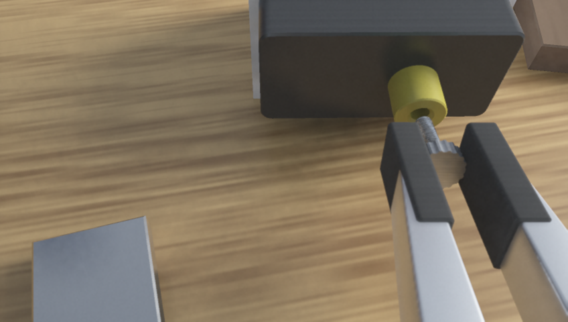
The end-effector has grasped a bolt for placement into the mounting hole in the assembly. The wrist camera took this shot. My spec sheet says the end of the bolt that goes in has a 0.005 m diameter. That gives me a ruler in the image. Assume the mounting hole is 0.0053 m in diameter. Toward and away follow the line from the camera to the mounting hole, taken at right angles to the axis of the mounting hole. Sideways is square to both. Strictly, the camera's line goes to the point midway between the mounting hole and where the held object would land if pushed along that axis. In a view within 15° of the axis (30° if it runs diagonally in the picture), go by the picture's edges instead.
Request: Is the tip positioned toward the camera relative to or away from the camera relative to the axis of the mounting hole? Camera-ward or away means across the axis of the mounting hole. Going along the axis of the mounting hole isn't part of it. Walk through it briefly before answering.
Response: Tip at (422, 123), mounting hole at (420, 116)
Gap along the axis ≈ 1.9 mm
Pushed straight in, it lands at (421, 118)
Its miss has a component of 1.9 px away from the camera
Scale that way ≈ 2.19 px/mm
Offset = 1.9 / 2.19 = 0.9 mm
Answer: Away

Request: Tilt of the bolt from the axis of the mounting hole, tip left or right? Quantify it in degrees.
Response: 4° left

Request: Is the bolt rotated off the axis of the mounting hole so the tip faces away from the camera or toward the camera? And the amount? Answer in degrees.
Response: 18° away

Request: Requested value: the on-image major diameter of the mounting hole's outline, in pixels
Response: 20

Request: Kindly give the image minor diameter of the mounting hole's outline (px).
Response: 12

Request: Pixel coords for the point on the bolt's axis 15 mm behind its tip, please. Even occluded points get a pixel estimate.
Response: (435, 156)

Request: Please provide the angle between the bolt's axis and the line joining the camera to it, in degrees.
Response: 36

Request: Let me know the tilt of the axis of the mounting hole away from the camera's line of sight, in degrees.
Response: 53

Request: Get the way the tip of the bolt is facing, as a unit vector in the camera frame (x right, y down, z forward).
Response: [0.01, -0.60, 0.80]

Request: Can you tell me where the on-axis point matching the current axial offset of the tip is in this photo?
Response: (422, 121)

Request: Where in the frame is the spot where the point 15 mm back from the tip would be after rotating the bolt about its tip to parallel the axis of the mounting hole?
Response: (433, 169)

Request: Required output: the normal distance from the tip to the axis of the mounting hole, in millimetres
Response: 0.9
